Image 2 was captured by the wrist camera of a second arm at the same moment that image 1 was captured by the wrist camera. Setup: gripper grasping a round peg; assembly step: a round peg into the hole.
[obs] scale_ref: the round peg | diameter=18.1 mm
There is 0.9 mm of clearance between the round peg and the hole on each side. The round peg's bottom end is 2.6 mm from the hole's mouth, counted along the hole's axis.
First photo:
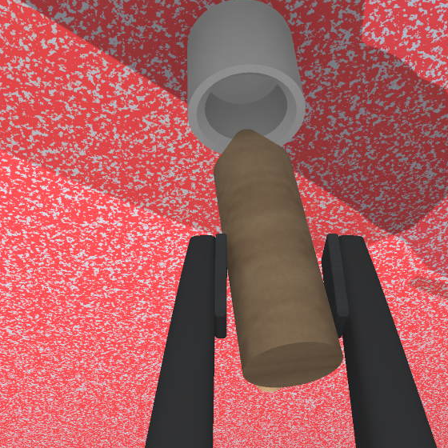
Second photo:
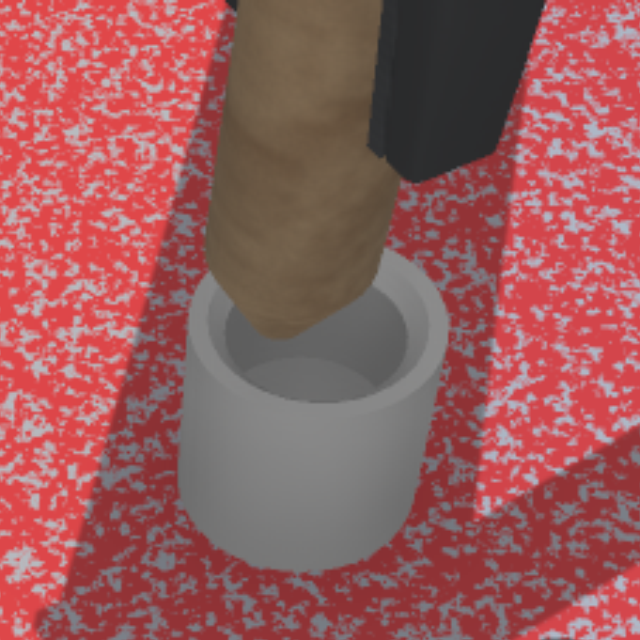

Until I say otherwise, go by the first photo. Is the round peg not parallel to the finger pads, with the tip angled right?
no

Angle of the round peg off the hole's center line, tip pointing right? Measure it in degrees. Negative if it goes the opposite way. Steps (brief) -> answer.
Tip at (245, 138)
50 mm back along its center line: (282, 316)
If it were straight, that would be at (263, 319)
The difference has a component of 19.3 px right
At about 5.29 px/mm, that's 19.3 / 5.29 = 3.6 mm
Its tail end leans asin(3.6 / 50) = 4° that way, so its tip points left
=> -4

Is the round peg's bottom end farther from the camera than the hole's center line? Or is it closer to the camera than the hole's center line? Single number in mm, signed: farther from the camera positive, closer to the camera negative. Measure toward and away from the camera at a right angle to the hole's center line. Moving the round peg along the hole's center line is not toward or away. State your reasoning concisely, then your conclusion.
The first photo: tip at (245, 138), hole at (246, 114)
The second photo: tip at (278, 319), hole at (317, 321)
Let g be the gap along the axis, d the offset away from the first photo's camera, and s the offset to the right in the first photo
s ≈ -0.8 mm
In the first photo it looks 5.5 mm out along the axis: 0.65 g + 0.76 d = 5.5
In the second photo it looks -0.2 mm out along the axis: 0.7 g - 0.49 d - 0.52 s = -0.2
Solving: g = 2.6 mm, d = 5.0 mm
=> 5.0

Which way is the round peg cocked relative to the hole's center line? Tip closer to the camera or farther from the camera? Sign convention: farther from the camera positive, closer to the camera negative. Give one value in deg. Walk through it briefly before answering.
If it were straight, the round peg would be seen about 43° from end-on
It's seen about 43° from end-on
Its tail end leans 43 - 43 = 0°
=> 0
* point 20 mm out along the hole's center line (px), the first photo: (252, 175)
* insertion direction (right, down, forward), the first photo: [-0.05, -0.80, 0.60]
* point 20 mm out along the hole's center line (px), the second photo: (337, 182)
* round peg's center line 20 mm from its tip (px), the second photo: (304, 186)
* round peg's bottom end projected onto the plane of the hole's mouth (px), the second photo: (276, 336)
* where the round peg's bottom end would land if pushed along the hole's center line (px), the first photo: (245, 130)

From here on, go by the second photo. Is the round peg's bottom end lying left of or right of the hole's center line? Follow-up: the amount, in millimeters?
4.2 mm left

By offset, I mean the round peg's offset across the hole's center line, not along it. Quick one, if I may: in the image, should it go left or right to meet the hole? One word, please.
right

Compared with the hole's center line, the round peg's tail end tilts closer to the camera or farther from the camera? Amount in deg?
3° closer

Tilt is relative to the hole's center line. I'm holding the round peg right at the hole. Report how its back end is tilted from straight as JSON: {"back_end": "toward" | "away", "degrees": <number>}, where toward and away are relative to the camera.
{"back_end": "toward", "degrees": 3}
